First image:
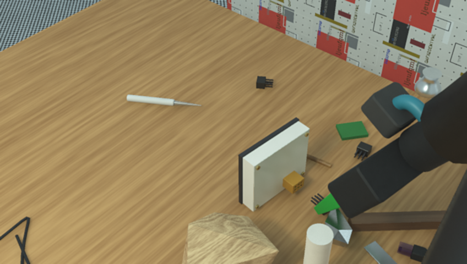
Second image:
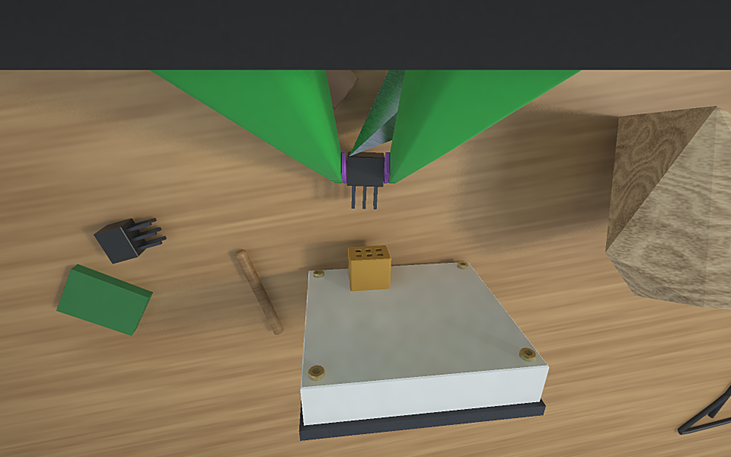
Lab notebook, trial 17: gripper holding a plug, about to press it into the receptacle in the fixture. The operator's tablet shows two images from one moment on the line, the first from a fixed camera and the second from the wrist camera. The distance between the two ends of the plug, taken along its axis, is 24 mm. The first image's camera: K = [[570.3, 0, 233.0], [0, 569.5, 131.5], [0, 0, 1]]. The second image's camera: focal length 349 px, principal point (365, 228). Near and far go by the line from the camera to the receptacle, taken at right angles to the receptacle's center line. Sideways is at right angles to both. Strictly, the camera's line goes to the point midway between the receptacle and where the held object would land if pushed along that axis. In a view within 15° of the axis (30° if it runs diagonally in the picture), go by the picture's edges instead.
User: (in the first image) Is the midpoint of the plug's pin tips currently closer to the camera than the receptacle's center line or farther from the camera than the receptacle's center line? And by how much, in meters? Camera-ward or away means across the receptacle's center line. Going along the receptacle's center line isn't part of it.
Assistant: Farther, 0.0025 m
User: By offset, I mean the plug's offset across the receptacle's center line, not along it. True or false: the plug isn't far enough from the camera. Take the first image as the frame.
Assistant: False
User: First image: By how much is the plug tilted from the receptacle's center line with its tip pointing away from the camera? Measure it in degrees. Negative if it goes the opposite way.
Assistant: 1
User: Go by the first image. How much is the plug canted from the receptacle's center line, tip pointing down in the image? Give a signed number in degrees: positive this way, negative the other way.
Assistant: -2
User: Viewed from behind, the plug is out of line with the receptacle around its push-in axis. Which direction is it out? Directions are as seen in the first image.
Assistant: Clockwise
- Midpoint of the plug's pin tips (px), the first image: (314, 197)
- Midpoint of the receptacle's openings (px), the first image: (298, 186)
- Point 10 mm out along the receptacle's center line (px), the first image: (304, 190)
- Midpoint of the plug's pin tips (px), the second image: (364, 206)
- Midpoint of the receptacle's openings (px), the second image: (368, 252)
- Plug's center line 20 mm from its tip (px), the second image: (365, 164)
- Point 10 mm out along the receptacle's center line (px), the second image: (369, 234)
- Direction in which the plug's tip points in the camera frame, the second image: [-0.04, 0.92, 0.39]
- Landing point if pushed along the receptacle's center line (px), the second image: (364, 251)
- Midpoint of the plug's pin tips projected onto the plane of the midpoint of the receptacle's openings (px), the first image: (299, 186)
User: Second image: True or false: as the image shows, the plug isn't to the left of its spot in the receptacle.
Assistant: False
